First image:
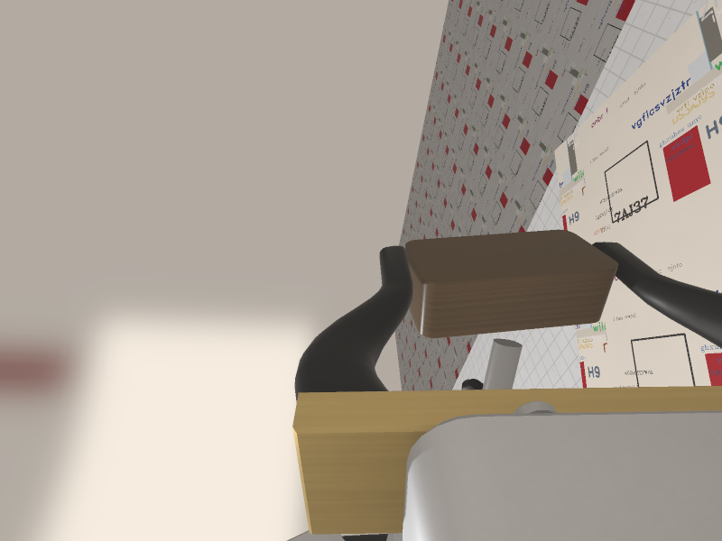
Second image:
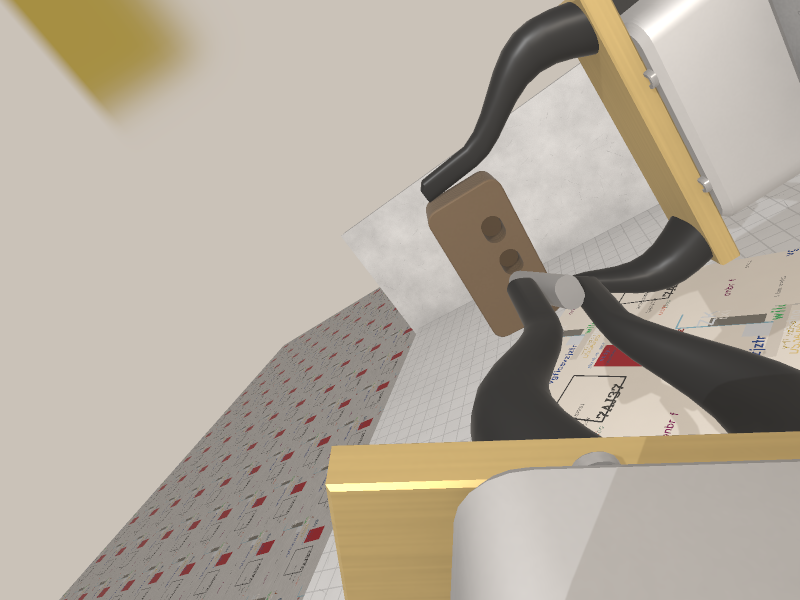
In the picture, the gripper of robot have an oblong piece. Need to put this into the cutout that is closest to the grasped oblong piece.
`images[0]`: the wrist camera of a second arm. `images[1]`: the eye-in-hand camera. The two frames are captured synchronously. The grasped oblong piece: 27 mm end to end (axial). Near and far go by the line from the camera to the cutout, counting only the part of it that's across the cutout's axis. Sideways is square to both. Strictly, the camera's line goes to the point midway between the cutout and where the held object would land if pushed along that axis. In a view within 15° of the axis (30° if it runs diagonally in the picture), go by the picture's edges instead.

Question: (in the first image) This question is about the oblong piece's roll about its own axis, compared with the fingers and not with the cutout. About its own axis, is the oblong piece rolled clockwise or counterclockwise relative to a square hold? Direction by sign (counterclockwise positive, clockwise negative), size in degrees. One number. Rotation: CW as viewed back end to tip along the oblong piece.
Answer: +31
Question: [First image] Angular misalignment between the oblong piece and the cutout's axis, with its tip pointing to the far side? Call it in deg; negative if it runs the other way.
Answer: +21
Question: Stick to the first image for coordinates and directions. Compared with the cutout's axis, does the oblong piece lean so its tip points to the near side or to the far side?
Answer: Far side
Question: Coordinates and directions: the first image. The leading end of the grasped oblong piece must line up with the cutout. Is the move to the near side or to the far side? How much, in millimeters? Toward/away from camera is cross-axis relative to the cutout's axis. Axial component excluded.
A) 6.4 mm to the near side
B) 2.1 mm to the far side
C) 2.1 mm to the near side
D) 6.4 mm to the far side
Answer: C
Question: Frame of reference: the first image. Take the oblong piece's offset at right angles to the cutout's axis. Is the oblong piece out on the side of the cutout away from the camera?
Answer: Yes
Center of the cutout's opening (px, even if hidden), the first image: (507, 313)
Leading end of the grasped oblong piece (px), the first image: (507, 342)
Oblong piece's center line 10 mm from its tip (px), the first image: (500, 375)
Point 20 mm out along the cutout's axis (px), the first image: (496, 369)
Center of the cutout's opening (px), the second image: (511, 261)
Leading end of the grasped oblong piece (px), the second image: (521, 284)
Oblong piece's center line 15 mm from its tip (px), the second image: (545, 288)
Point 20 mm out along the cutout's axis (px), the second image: (528, 288)
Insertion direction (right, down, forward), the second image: [0.01, -0.42, 0.91]
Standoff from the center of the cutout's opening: 11.1 mm
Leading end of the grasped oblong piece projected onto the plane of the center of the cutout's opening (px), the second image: (512, 270)
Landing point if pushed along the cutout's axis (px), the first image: (514, 310)
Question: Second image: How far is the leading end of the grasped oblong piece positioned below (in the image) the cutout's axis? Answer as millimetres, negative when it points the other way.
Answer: +2.6
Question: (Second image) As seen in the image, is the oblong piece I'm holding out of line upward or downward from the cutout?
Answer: downward
